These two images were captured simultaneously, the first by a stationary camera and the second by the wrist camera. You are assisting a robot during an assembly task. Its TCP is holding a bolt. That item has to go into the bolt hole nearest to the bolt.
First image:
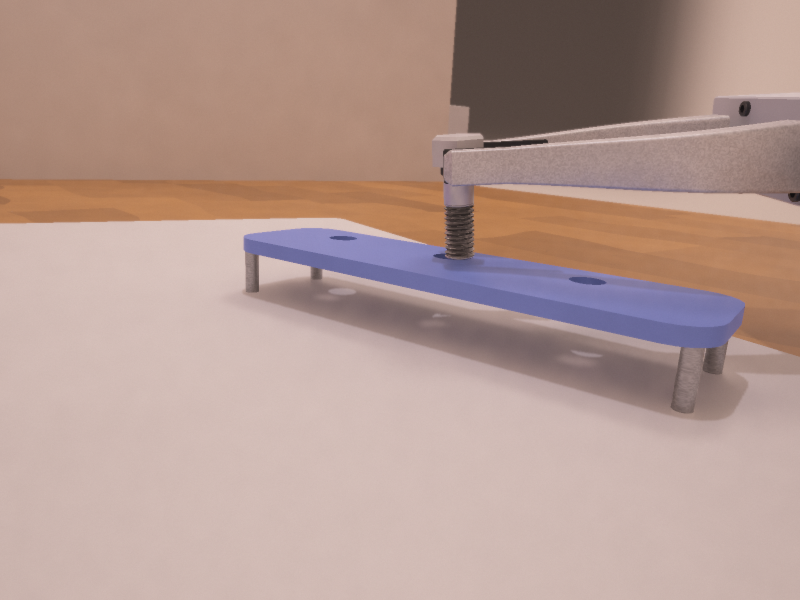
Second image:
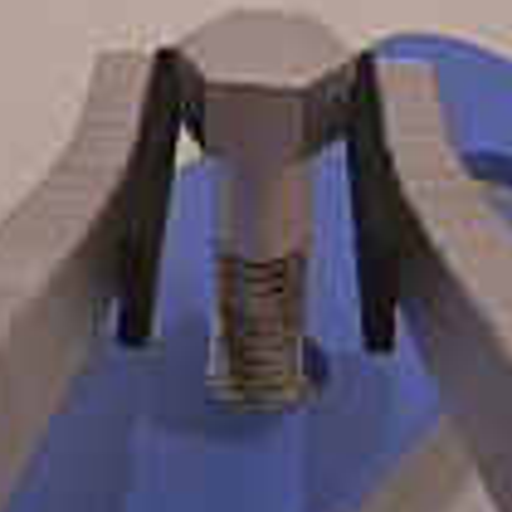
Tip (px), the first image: [459, 256]
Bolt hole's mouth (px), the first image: [448, 256]
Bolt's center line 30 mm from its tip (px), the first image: [458, 164]
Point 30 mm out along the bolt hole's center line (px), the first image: [455, 165]
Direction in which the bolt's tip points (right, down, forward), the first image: [0.05, 0.95, 0.32]
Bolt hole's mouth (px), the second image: [281, 365]
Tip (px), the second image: [255, 381]
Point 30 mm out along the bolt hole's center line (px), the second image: [313, 126]
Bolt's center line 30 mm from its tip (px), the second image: [263, 120]
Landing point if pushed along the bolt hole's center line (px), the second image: [254, 386]
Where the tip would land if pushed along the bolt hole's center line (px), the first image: [459, 258]
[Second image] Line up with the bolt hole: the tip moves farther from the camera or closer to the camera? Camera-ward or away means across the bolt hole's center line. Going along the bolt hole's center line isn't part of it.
Farther
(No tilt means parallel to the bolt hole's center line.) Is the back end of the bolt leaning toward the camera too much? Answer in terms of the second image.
No
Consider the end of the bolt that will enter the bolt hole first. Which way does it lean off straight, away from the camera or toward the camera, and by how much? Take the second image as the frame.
Toward the camera, 5°
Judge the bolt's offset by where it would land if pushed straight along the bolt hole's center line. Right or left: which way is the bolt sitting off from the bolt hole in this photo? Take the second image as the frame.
left
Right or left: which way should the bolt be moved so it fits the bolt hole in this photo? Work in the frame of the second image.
right
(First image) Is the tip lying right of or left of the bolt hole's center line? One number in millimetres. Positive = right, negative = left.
4
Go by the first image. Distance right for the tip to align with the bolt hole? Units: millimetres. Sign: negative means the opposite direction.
-4
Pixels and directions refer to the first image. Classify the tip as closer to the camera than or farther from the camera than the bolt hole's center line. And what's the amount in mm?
Closer, 2 mm
